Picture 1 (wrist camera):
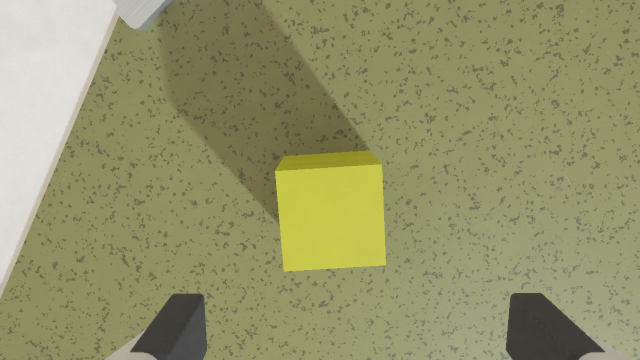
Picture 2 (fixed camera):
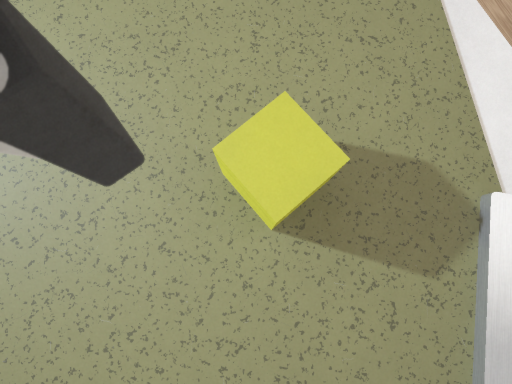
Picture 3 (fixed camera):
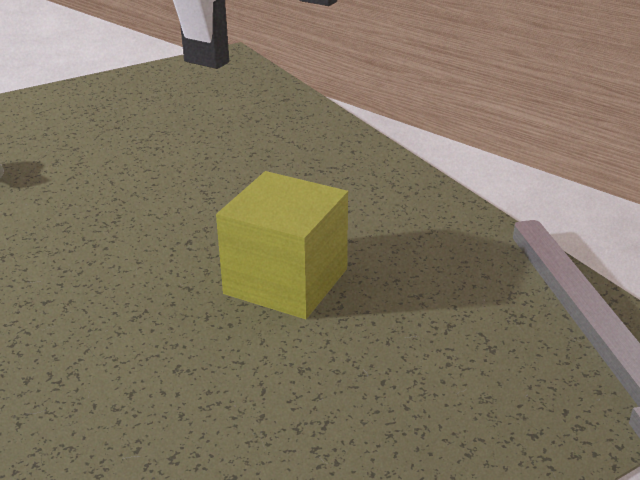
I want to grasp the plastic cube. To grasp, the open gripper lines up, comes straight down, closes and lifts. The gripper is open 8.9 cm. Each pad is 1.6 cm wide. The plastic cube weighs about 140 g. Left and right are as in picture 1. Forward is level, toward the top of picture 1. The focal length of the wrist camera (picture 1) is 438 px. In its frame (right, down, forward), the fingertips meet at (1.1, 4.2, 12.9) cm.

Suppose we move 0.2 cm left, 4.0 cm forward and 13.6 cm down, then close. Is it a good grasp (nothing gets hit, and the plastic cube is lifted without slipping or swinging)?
No.
